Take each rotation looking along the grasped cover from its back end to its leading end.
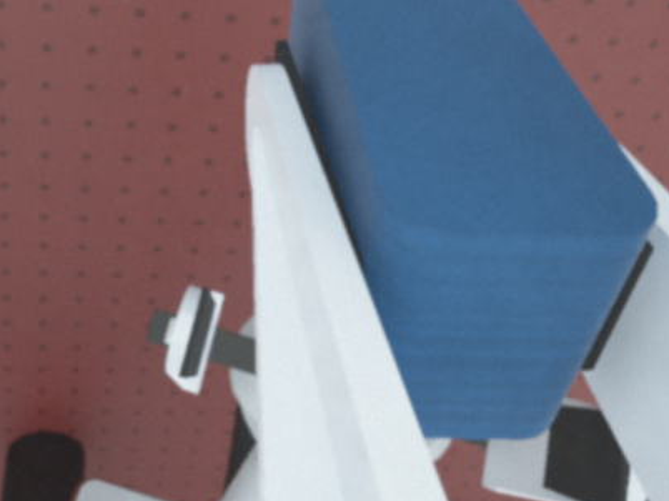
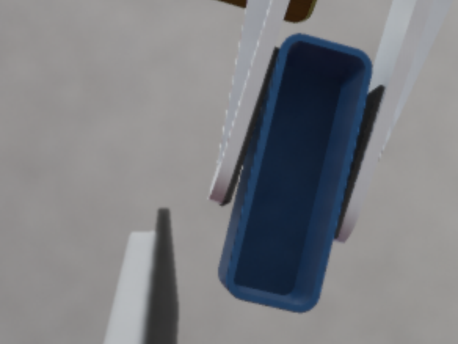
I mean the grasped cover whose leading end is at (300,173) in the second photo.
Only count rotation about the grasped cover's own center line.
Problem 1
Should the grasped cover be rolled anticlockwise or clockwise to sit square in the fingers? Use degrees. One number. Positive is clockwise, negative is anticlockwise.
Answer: -4.5

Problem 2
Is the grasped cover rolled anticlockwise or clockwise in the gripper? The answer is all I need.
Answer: clockwise
